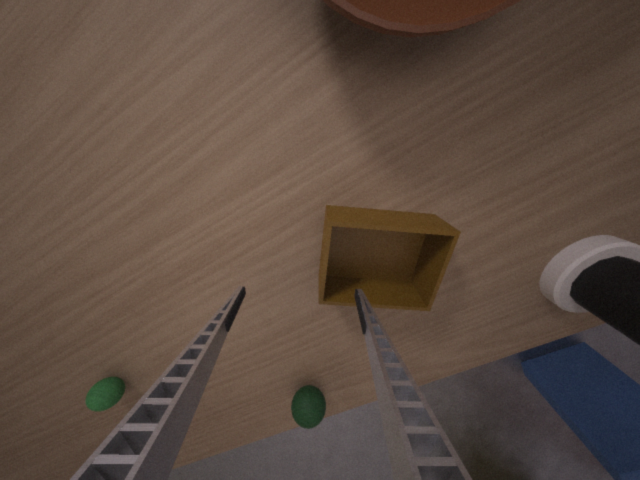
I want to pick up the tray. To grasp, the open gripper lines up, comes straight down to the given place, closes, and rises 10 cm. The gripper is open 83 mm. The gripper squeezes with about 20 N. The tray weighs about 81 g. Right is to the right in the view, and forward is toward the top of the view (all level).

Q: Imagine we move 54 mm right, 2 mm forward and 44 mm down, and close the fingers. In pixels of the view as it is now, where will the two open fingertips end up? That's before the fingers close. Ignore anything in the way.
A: (317, 258) and (405, 260)

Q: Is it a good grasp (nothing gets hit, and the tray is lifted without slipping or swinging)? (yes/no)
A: yes

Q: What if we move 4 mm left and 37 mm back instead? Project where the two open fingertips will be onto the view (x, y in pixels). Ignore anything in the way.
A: (247, 326) and (347, 328)

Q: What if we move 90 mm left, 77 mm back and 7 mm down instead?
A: (163, 352) and (253, 353)

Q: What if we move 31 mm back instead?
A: (251, 320) and (352, 322)

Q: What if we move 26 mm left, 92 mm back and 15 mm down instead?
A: (237, 355) and (320, 357)

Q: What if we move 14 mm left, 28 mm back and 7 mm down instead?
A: (236, 311) and (335, 313)

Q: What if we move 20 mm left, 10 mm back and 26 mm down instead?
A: (232, 280) and (326, 283)

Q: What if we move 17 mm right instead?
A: (268, 289) and (377, 292)
